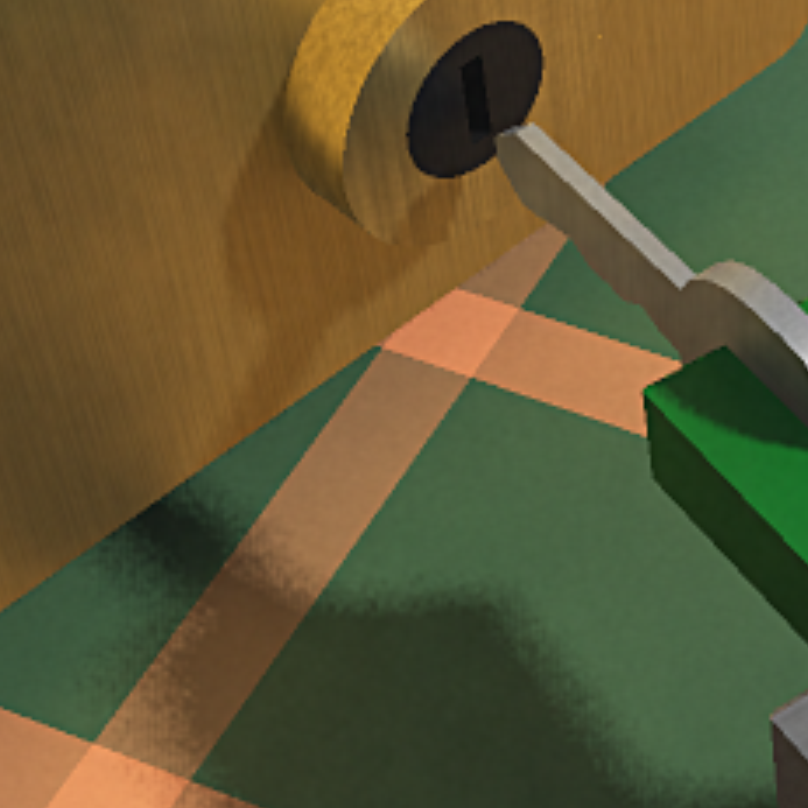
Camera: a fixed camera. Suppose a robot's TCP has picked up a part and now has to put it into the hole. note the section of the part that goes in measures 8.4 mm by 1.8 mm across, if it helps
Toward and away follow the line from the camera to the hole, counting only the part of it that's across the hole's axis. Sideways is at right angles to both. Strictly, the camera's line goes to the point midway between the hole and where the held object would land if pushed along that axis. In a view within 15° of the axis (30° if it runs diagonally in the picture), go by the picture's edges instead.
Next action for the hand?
Tilt the part's back end 6 degrees up in the image, pivoting on its leading end. Move the part 1.4 mm up in the image and 2.3 mm closer to the camera. Then slide it straight in.
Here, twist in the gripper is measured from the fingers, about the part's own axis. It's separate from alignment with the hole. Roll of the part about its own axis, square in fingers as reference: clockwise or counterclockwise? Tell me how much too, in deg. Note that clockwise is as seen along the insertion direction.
0 degrees
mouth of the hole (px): (475, 100)
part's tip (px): (505, 143)
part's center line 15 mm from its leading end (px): (619, 251)
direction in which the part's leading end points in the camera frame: [-0.67, -0.58, 0.47]
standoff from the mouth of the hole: 3.1 mm
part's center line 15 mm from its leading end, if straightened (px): (634, 235)
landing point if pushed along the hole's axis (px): (479, 124)
